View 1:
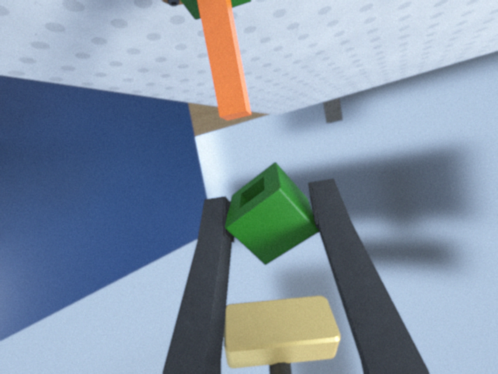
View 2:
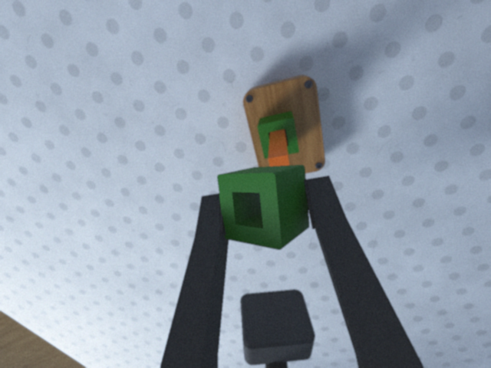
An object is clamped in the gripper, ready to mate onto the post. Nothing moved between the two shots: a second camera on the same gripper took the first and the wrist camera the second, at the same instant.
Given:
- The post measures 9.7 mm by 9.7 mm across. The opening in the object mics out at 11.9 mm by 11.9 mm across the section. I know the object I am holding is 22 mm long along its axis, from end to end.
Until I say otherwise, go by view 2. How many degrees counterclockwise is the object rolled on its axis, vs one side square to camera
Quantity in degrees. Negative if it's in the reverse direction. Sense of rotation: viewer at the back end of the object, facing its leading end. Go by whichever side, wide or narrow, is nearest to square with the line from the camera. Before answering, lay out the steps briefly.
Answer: Across its leading end, its midline runs from (276,165) to (281,224)
Square to the camera, that would run from (267,168) to (291,224)
So it's rolled about 22° clockwise
Final answer: -22
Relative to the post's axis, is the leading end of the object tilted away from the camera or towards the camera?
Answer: Away
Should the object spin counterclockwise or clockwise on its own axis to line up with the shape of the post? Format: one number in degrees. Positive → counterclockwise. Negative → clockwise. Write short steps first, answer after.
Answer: Across its leading end, its midline runs from (276,165) to (281,224)
Matched to the post, that would run from (276,165) to (282,224)
So it's rolled about 0°
Final answer: 0
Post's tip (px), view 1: (236,115)
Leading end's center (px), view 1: (251,192)
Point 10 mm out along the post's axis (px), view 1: (241,142)
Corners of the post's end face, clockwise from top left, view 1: (219,116), (246,110), (251,114), (227,120)
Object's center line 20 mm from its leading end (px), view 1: (284,226)
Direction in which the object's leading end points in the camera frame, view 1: [-0.66, -0.70, -0.29]
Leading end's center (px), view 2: (279,195)
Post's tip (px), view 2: (279,165)
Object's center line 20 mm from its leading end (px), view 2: (249,208)
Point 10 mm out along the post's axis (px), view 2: (279,174)
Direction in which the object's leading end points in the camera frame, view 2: [0.62, -0.16, 0.77]
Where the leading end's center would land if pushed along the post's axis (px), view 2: (278,167)
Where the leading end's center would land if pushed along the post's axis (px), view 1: (237,115)
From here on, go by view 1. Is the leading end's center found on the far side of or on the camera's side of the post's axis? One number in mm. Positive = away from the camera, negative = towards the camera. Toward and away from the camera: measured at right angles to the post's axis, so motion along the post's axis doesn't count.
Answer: -0.8
